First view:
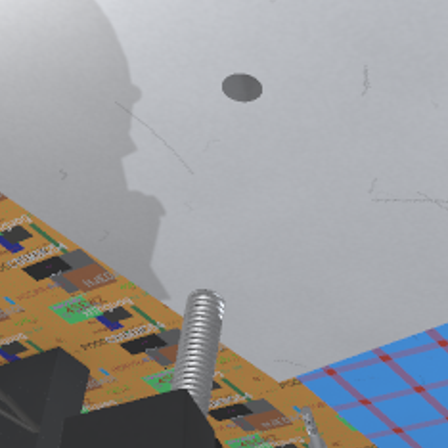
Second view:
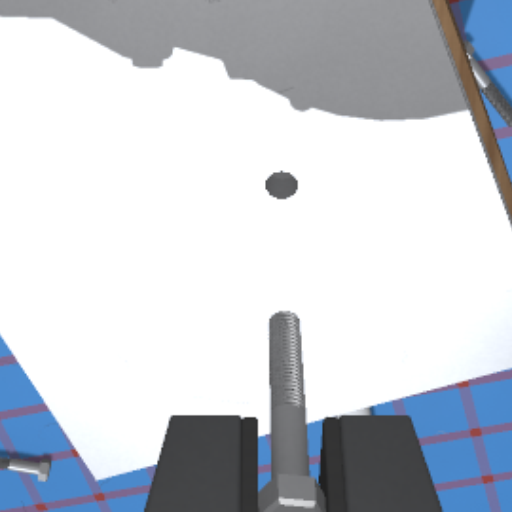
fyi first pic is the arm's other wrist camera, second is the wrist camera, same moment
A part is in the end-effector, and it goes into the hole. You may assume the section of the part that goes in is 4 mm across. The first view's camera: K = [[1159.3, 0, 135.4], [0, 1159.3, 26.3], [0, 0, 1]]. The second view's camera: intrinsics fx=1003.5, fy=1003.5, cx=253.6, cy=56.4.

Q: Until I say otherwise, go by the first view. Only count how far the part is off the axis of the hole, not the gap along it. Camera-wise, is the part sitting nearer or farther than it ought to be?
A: nearer
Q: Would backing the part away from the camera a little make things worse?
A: No
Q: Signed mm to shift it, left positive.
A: -1 mm
